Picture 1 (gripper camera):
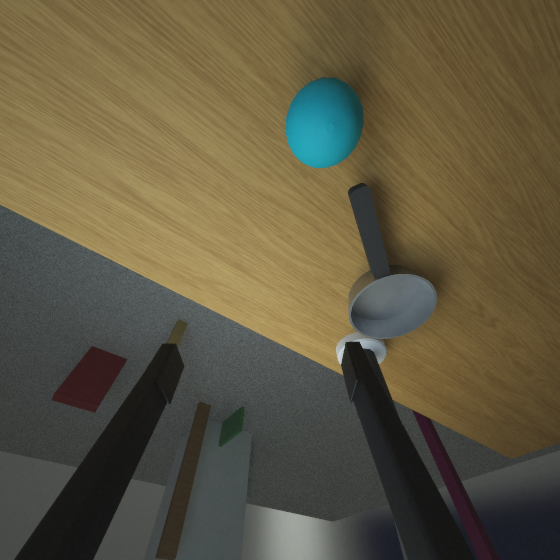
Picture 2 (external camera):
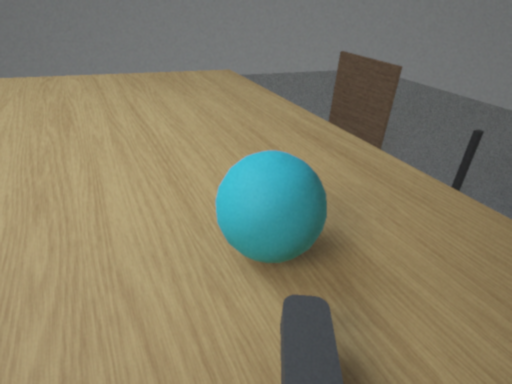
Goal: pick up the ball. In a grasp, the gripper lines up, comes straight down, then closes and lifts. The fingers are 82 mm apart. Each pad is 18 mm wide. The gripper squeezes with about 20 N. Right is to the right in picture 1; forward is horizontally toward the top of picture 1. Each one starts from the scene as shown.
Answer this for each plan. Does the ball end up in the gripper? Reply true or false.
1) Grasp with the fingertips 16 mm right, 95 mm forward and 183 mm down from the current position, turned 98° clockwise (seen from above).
false
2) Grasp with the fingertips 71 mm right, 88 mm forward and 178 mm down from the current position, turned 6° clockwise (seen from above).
false
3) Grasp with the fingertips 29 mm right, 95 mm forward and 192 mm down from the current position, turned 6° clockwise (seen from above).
false
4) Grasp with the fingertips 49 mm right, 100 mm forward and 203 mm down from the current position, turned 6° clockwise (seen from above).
true
